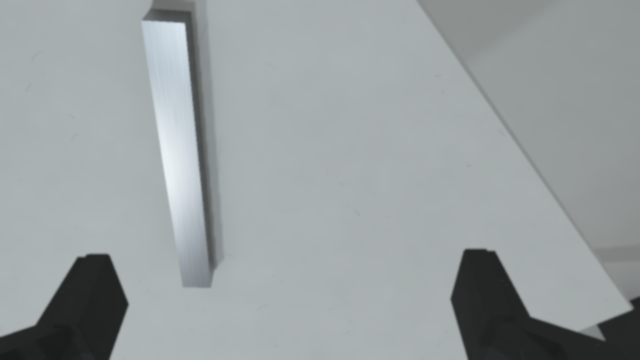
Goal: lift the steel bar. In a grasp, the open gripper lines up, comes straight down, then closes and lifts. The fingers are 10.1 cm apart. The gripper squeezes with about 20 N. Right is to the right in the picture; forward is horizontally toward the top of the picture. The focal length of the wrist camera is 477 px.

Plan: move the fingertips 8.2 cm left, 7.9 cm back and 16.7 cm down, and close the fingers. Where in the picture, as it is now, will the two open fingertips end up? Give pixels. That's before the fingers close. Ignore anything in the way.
[103, 164] and [253, 162]

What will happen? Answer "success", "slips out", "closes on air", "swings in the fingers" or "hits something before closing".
success
